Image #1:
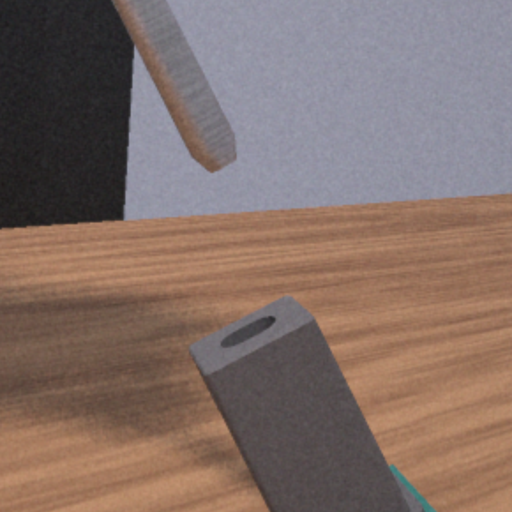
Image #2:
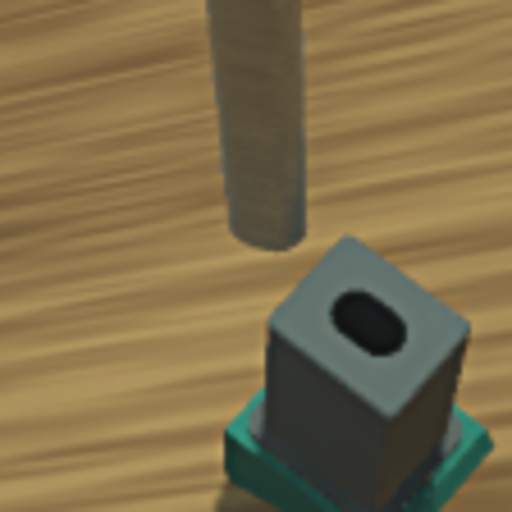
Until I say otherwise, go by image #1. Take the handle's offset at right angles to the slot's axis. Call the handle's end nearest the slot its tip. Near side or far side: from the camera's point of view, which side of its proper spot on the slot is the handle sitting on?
Far side

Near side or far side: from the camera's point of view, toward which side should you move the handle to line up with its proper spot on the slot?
Near side

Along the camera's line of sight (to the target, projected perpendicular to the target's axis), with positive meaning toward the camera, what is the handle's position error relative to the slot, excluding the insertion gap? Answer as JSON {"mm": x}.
{"mm": -9.4}

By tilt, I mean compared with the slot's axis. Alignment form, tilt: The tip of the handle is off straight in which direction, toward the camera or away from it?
The tip is off straight by 4° toward the camera.

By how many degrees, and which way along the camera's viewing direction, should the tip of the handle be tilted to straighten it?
4° away from the camera

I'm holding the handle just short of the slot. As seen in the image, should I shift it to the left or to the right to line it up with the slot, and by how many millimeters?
To the left, 9.1 mm

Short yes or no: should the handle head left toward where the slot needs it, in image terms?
Yes

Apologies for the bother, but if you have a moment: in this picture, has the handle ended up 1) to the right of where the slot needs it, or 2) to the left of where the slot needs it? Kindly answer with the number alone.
1
